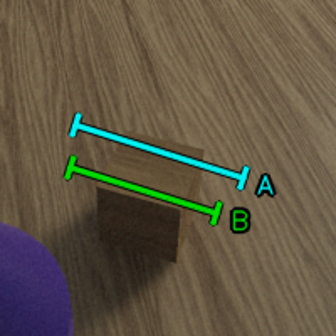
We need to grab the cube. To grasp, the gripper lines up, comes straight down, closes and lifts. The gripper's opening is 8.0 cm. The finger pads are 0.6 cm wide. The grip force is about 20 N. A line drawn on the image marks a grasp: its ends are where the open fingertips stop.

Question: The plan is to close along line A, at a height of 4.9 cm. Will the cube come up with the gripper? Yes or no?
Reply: No
